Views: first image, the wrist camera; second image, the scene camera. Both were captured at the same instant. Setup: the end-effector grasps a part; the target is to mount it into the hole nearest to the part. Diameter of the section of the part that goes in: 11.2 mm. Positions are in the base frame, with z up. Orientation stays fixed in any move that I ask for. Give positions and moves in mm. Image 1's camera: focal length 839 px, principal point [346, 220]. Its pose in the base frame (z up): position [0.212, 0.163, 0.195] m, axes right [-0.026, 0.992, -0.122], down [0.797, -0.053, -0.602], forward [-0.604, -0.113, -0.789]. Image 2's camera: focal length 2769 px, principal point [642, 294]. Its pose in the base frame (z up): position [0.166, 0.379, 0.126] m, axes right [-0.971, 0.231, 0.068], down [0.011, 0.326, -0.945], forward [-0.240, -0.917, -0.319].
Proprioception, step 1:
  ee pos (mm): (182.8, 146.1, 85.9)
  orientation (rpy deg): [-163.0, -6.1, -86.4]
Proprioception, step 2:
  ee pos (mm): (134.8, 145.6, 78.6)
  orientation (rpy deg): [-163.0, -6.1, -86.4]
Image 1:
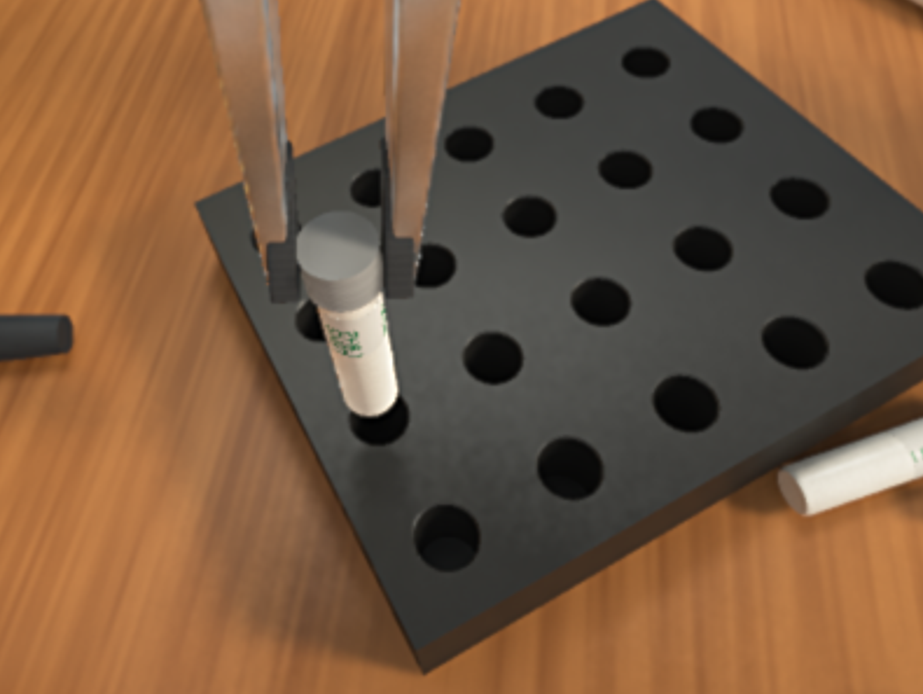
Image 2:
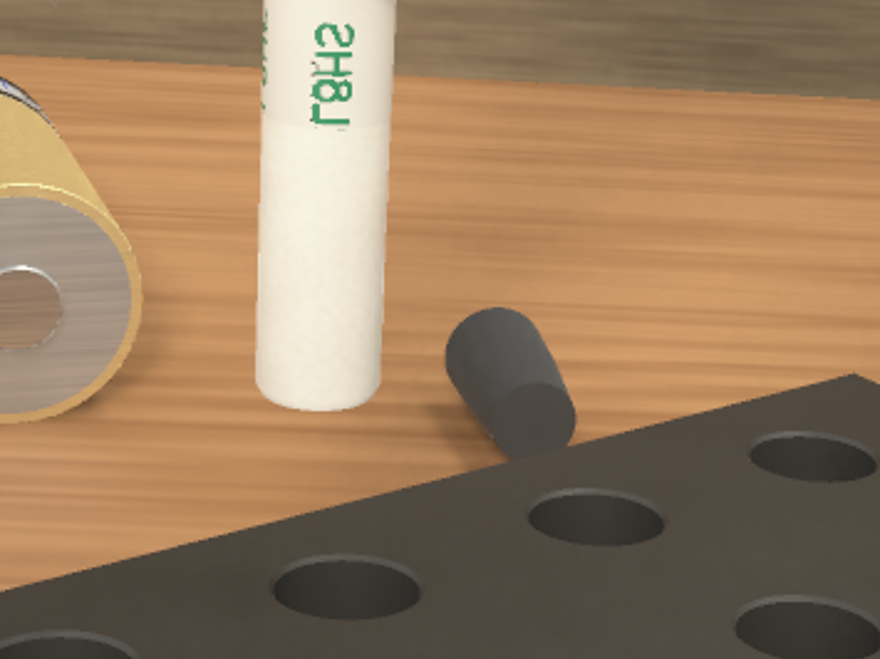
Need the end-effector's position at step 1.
(182.8, 146.1, 85.9)
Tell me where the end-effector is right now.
(134.8, 145.6, 78.6)
